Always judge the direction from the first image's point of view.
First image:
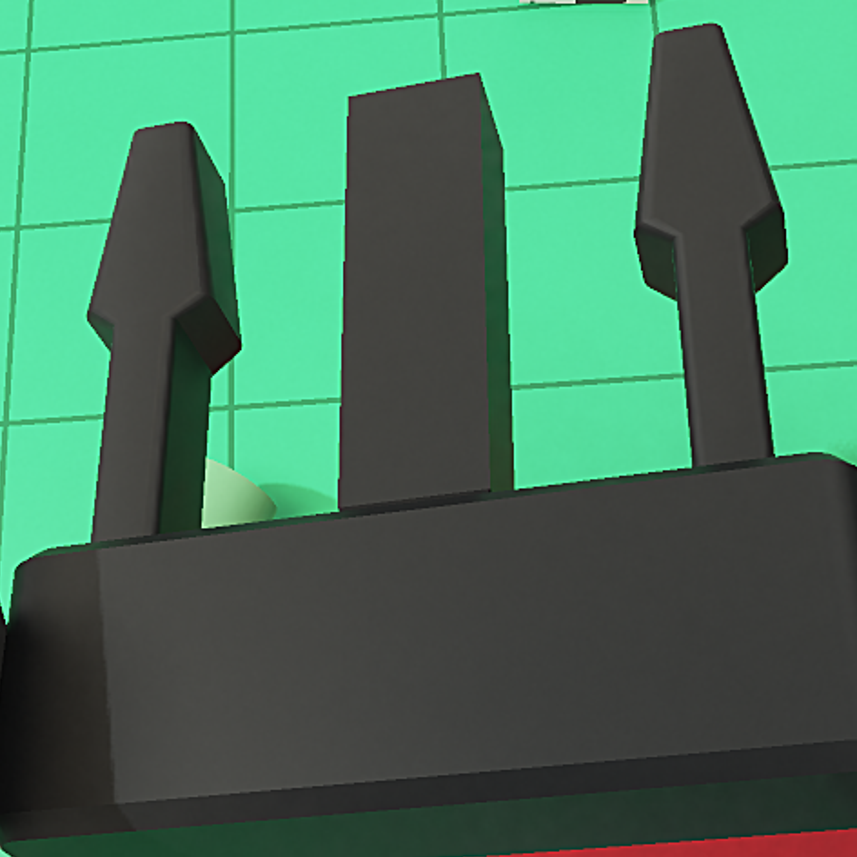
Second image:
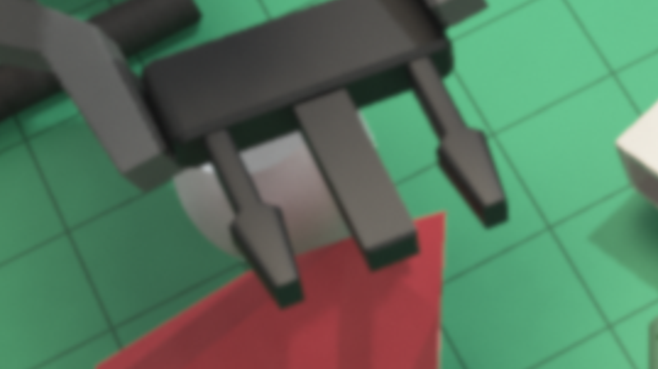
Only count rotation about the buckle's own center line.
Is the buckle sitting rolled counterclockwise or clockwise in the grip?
counterclockwise
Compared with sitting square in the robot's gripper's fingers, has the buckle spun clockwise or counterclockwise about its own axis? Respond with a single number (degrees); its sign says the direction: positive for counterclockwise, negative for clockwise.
15
